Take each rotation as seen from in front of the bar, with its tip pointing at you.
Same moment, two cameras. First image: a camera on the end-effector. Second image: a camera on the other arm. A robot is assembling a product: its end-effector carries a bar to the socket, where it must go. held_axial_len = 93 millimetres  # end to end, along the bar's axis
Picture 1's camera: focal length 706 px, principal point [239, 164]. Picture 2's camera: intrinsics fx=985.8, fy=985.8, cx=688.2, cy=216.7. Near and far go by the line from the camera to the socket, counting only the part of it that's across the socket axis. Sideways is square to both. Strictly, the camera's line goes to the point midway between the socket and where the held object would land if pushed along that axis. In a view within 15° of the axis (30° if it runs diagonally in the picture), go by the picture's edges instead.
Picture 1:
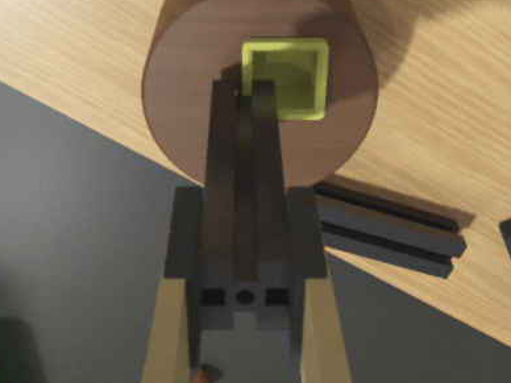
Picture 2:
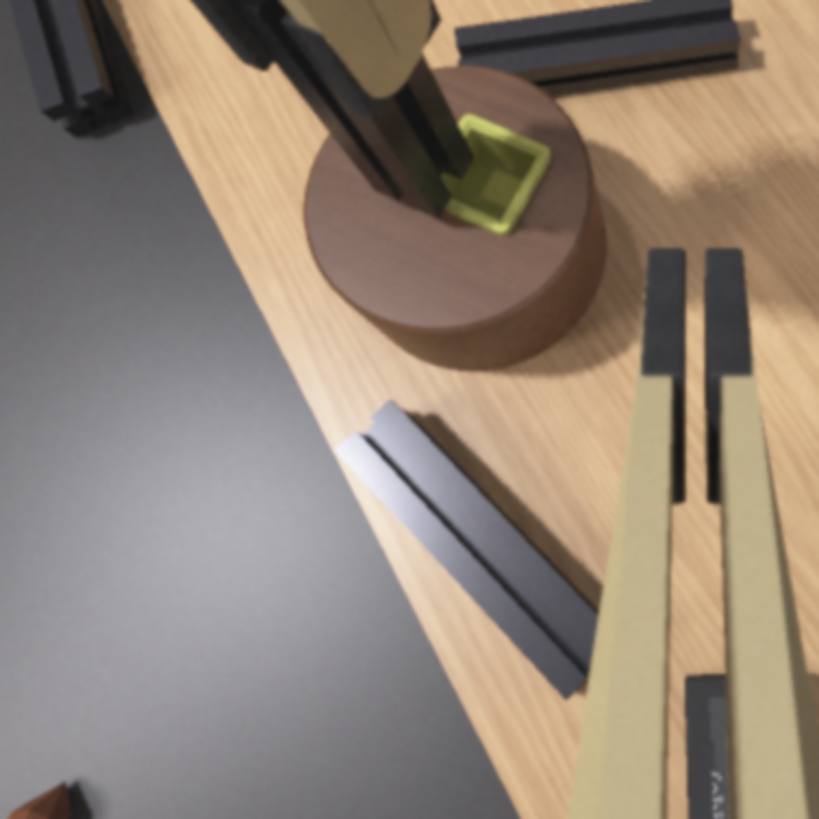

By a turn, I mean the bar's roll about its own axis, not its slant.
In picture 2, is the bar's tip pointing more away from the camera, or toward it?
away
